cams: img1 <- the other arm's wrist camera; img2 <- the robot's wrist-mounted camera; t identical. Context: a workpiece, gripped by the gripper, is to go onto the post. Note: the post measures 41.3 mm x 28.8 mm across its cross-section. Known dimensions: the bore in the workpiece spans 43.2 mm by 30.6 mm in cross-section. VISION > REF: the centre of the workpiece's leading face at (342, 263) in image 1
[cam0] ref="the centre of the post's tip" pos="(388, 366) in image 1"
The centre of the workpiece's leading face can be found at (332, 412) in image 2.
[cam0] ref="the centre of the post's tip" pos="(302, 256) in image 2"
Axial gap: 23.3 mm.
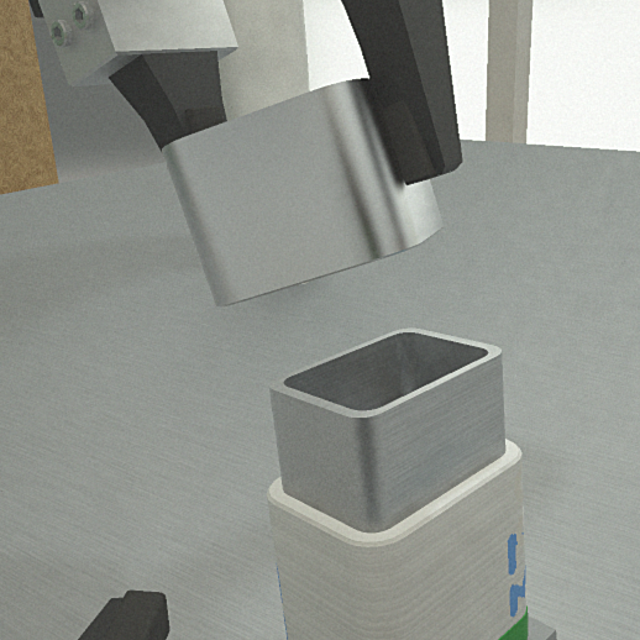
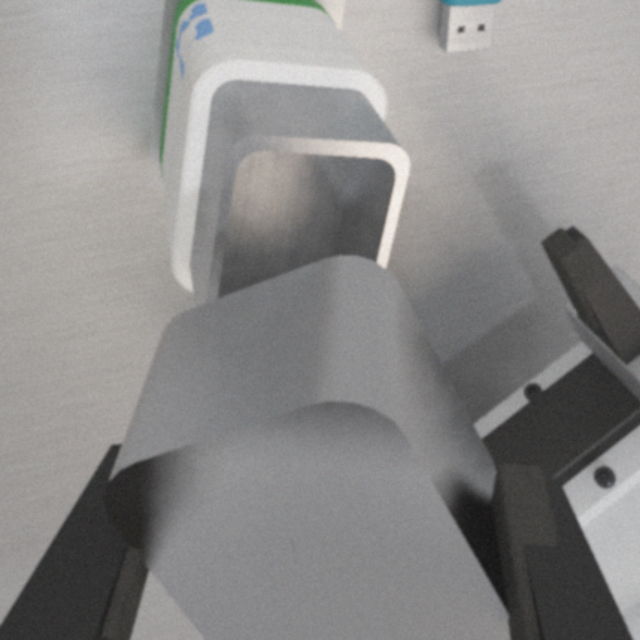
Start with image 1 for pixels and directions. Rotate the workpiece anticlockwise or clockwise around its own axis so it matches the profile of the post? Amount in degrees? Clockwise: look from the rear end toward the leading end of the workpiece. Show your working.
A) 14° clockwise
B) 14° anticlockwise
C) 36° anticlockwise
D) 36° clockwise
Across its leading end, its midline runs from (254, 290) to (434, 234)
Matched to the post, that would run from (287, 277) to (407, 246)
So it's rolled about 36° anticlockwise
Answer: D
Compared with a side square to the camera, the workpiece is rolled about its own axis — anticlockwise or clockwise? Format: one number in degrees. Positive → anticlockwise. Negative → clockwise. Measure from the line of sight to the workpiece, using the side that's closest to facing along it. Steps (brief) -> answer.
Across its leading end, its midline runs from (254, 290) to (434, 234)
Square to the camera, that would run from (249, 293) to (434, 233)
So it's rolled about 15° clockwise
Answer: -15
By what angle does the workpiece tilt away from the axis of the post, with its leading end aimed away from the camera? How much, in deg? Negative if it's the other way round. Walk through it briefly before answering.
If it were straight, the workpiece would be seen about 77° from end-on
It's seen about 87° from end-on
Its rear end leans 87 - 77 = 10° further from the camera, so its leading end points nearer to the camera
Answer: -10
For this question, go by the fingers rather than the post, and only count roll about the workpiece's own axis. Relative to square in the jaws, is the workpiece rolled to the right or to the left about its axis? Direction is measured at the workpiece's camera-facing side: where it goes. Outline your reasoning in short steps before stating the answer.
Across its leading end, its midline runs from (254, 290) to (434, 234)
Square in the fingers, that would run from (278, 280) to (417, 242)
So it's rolled about 28° to the right
Answer: Right
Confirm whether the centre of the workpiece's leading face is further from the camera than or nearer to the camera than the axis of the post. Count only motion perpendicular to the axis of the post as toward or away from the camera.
Nearer
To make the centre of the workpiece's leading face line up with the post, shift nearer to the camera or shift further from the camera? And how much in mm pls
Further, 7.8 mm
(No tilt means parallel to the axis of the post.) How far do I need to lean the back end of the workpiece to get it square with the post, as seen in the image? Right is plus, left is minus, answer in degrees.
13°
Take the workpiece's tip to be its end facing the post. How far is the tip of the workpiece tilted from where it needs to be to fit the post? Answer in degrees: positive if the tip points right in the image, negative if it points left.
+13°
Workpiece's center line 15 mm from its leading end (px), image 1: (315, 181)
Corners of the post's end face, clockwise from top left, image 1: (259, 384), (407, 325), (510, 349), (362, 422)
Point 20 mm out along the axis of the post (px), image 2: (331, 337)
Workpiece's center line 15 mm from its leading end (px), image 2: (326, 502)
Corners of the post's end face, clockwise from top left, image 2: (229, 133), (414, 145), (363, 360), (197, 361)
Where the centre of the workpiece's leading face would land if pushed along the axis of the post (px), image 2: (299, 310)
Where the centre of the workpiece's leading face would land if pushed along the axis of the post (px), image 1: (354, 384)
